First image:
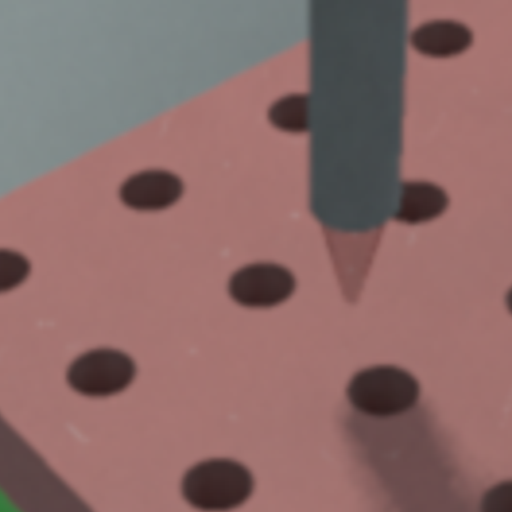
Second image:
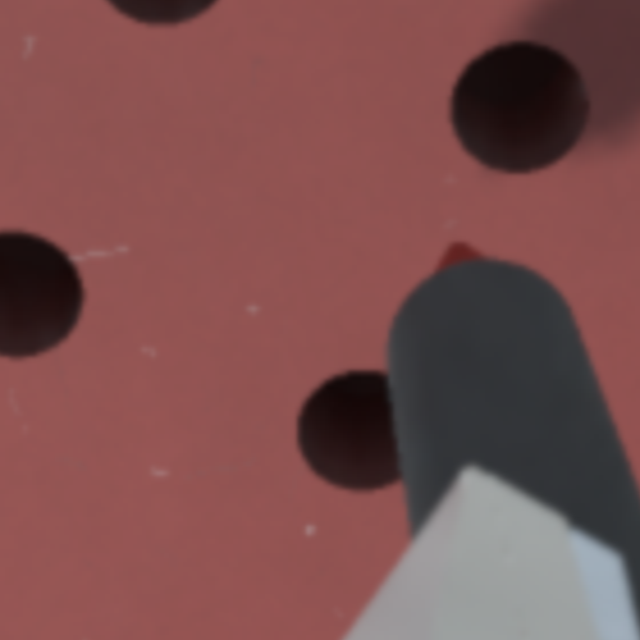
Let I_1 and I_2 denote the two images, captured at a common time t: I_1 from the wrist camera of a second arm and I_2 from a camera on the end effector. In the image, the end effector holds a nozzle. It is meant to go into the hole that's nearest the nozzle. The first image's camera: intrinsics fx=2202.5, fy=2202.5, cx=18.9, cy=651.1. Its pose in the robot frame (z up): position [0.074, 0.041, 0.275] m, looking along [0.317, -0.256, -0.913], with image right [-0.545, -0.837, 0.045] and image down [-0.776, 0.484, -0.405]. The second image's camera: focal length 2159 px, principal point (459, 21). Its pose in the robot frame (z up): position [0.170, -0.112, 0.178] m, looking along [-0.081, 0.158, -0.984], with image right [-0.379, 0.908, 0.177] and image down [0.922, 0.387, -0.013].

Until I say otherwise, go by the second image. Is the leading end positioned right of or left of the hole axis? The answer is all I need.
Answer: left

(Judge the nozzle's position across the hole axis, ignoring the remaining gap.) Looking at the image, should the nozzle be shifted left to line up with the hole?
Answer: No

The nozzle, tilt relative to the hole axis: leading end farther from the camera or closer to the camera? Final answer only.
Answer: farther

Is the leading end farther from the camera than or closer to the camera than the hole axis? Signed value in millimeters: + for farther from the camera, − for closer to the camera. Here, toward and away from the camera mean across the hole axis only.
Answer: +5.8

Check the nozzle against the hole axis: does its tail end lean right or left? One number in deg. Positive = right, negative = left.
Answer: +2

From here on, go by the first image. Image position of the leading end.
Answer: (351, 299)

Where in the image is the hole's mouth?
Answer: (383, 390)

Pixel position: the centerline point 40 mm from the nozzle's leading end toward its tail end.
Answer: (357, 40)

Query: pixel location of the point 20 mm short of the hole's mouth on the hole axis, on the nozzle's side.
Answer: (383, 269)

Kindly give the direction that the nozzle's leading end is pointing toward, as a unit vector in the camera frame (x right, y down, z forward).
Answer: [0.10, 0.58, 0.81]

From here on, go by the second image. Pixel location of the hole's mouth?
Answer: (519, 107)

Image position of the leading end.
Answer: (458, 254)

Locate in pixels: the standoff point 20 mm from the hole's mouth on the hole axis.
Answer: (546, 216)

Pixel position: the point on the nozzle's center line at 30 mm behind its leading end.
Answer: (509, 453)

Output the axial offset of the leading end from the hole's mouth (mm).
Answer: 8.9 mm

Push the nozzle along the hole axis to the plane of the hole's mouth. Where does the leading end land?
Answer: (452, 204)

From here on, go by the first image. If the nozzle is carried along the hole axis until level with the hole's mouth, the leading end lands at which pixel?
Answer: (351, 351)
